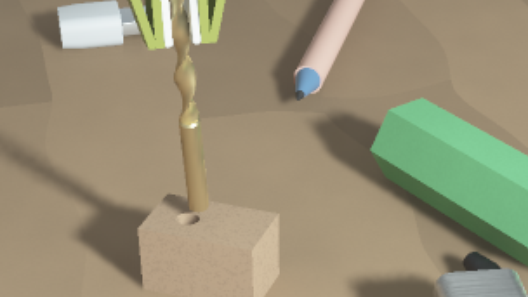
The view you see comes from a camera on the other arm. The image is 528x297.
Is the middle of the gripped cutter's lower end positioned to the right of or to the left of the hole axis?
Right

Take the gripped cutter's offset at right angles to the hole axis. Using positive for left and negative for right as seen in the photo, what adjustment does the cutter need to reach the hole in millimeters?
+2.7 mm

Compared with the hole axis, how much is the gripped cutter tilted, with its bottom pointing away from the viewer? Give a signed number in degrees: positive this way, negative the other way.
14
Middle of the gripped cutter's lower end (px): [199, 206]
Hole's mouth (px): [188, 218]
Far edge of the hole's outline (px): [187, 213]
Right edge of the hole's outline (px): [198, 218]
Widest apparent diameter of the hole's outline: 22 px
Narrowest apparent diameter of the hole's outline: 11 px
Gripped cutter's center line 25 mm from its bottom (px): [189, 124]
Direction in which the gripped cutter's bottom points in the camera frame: [0.05, 0.60, 0.80]
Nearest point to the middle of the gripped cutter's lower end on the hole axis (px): [187, 208]
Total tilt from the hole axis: 14 deg
